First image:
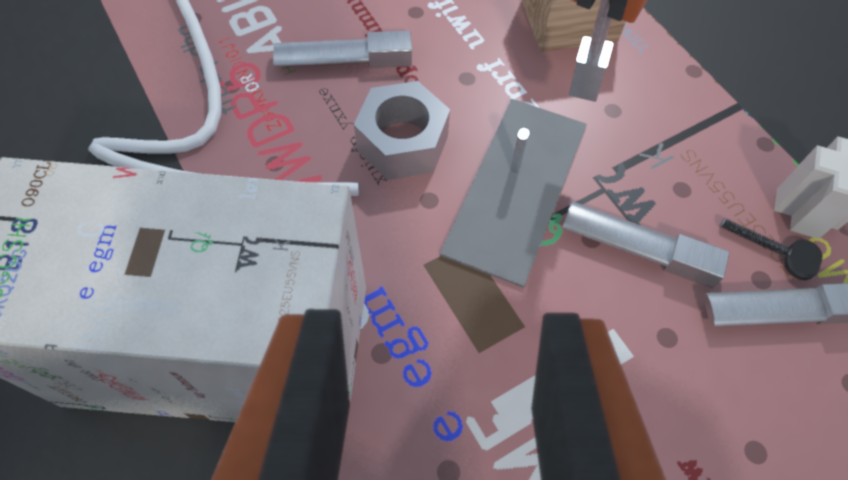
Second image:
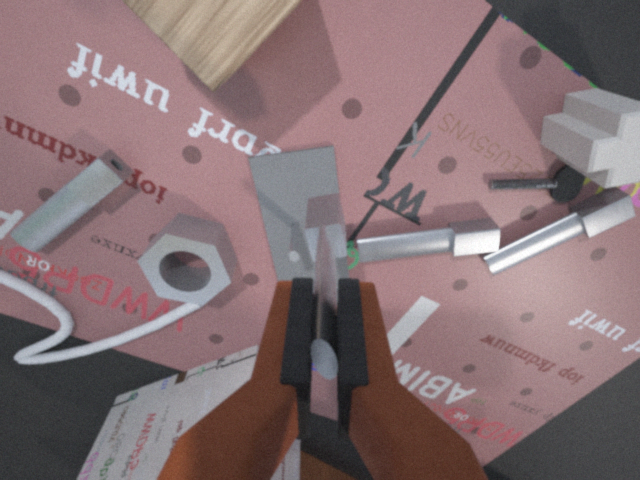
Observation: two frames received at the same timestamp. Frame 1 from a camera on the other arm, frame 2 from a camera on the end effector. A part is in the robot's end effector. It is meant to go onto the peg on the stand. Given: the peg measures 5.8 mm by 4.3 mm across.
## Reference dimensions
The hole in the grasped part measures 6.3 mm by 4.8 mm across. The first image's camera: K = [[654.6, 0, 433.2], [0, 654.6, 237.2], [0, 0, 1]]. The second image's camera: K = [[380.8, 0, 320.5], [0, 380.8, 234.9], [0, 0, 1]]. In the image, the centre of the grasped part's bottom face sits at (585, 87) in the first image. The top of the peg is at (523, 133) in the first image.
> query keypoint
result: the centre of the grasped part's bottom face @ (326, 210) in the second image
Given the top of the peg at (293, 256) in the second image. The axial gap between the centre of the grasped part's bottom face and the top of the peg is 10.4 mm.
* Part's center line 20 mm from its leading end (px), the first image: (594, 55)
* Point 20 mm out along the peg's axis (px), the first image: (530, 104)
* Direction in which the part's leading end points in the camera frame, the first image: [0.03, 0.45, 0.89]
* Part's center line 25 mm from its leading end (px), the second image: (326, 248)
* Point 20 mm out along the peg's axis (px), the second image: (292, 284)
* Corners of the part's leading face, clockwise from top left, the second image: (307, 197), (338, 192), (345, 222), (315, 227)
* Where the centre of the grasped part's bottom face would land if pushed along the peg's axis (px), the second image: (325, 198)
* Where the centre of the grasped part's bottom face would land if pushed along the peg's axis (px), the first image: (580, 102)
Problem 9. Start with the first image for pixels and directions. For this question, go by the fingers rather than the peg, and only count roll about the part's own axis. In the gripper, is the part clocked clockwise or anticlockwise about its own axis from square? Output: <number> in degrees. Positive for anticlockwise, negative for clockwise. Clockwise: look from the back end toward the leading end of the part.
12
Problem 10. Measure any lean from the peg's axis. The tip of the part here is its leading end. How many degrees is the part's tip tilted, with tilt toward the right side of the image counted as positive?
3°
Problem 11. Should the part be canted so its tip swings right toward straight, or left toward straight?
Left
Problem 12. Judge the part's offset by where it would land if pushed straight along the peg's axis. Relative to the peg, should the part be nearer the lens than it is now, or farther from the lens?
Nearer
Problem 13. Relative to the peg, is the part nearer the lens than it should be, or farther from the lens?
Farther
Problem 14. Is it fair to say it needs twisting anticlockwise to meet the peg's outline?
No
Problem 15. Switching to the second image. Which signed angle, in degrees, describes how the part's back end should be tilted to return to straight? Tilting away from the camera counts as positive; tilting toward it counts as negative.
-2°
